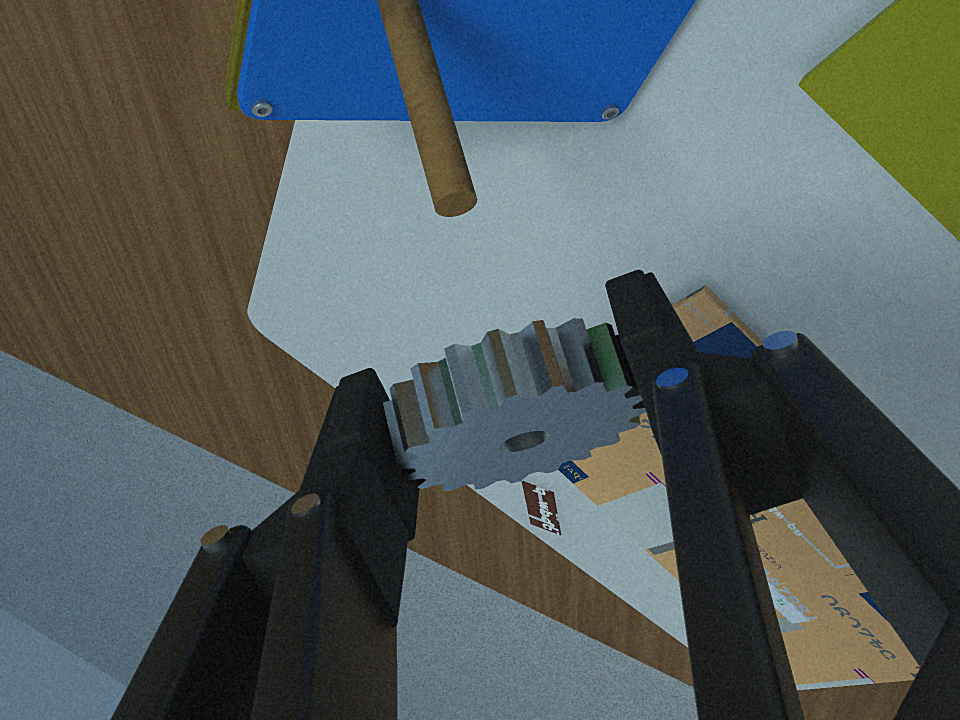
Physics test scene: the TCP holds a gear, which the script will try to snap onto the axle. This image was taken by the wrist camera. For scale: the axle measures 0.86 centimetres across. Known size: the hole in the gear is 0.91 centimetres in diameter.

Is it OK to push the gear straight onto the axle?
Yes. It's lined up and straight, so push it straight on.
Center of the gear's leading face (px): (507, 381)
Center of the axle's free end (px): (456, 204)
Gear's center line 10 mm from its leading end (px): (521, 432)
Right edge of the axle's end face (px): (477, 198)
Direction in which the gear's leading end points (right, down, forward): [-0.24, -0.88, 0.40]
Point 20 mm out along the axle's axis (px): (481, 292)
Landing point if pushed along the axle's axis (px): (456, 204)
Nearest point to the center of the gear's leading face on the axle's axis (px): (506, 381)
